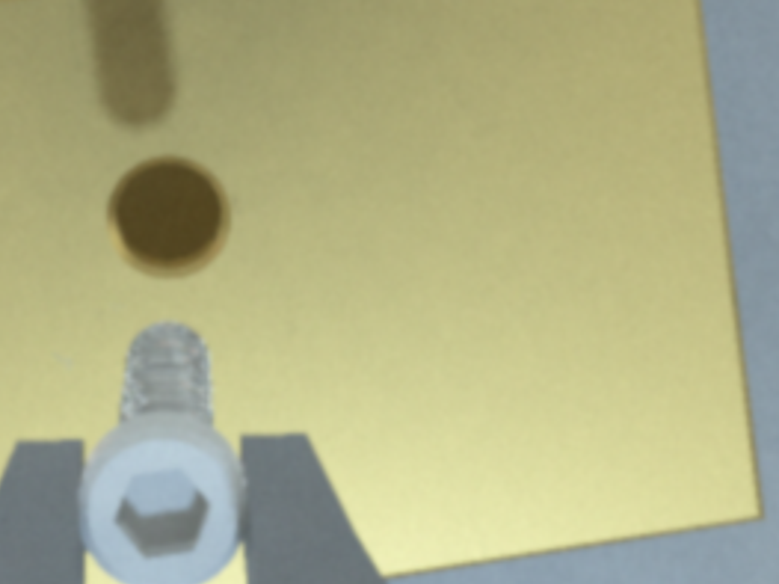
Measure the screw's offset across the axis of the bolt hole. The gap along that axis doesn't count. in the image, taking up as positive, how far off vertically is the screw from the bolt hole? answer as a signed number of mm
-4 mm

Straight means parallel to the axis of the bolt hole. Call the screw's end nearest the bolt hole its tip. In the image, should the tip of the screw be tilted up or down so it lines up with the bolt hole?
up

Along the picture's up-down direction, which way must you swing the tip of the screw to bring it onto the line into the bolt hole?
Upward
